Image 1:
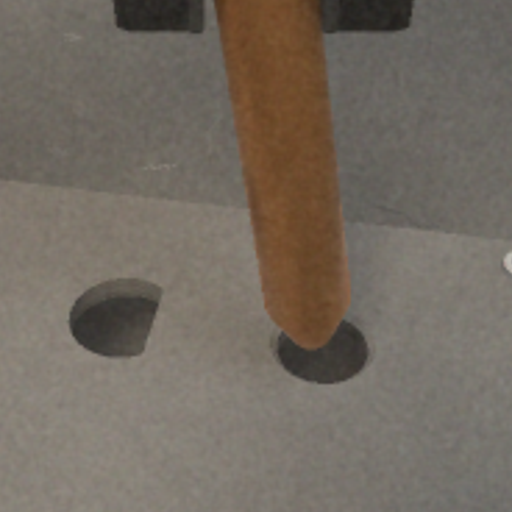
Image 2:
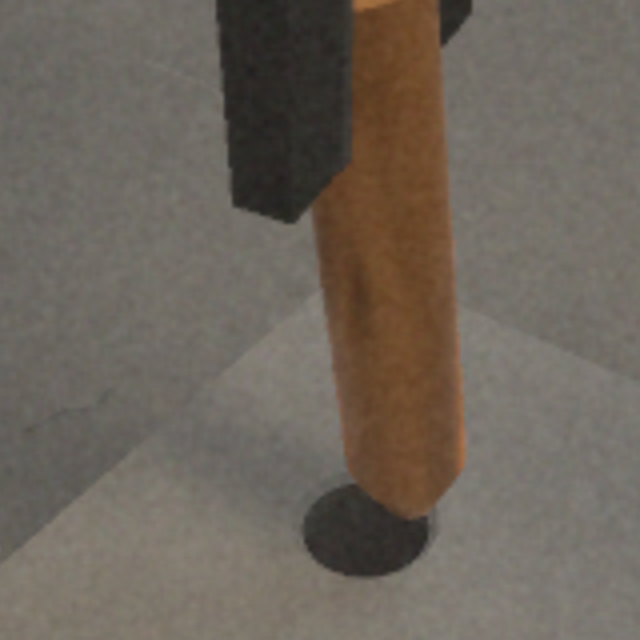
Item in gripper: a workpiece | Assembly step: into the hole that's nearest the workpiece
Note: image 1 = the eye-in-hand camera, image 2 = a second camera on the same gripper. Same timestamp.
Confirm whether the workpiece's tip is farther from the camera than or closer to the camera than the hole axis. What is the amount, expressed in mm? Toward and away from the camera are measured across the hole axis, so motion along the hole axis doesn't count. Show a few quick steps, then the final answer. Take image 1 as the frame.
Image 1: tip at (312, 334), hole at (322, 343)
Image 2: tip at (410, 496), hole at (365, 521)
Let g be the gap along the axis, d the offset away from image 1's camera, and s the offset to the right in image 1
s ≈ -1.3 mm
In image 1 it looks 0.9 mm out along the axis: 0.68 g + 0.73 d = 0.9
In image 2 it looks 3.9 mm across the axis (right is positive): -0.83 d + 0.55 s = 3.9
Solving: g = 7.3 mm, d = -5.6 mm
Answer: 5.6 mm closer
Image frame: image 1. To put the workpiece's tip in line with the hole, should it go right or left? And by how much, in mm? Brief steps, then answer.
Tip at (312, 334), hole at (322, 343)
Gap along the axis ≈ 7.3 mm
Pushed straight in, it lands at (310, 376)
Its miss has a component of 10.7 px left
Scale that way ≈ 8.21 px/mm
Offset = 10.7 / 8.21 = 1.3 mm
Answer: 1.3 mm right
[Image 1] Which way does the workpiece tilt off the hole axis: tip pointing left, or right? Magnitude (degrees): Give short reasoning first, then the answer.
Tip at (312, 334)
30 mm back along its center line: (284, 132)
If it were straight, that would be at (323, 128)
The difference has a component of 38.6 px left
At about 9.8 px/mm, that's 38.6 / 9.8 = 3.9 mm
Its upper end leans asin(3.9 / 30) = 7° that way, so its tip points right
Answer: 7° right
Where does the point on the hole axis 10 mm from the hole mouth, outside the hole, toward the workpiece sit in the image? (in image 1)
(326, 285)
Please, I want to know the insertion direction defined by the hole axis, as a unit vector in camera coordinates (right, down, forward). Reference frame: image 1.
[0.00, 0.82, 0.57]
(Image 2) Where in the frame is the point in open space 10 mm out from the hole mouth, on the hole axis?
(362, 441)
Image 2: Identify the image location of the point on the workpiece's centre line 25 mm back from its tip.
(389, 293)
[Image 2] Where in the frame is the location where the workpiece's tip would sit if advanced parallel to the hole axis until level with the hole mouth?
(411, 555)
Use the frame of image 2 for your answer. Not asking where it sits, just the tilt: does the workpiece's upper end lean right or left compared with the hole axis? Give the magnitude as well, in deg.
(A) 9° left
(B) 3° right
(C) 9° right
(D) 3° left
D
